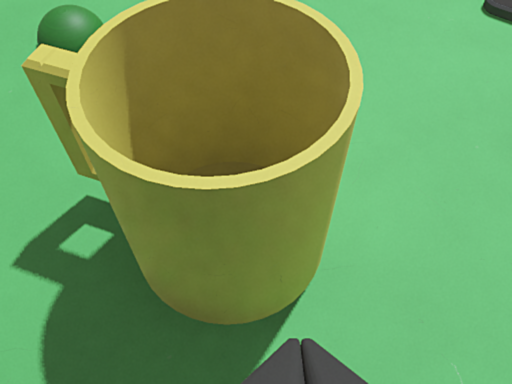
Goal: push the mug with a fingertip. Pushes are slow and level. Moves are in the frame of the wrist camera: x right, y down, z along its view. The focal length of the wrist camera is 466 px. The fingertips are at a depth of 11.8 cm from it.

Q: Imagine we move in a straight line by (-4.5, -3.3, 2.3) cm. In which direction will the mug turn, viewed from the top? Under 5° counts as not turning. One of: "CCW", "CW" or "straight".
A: CW
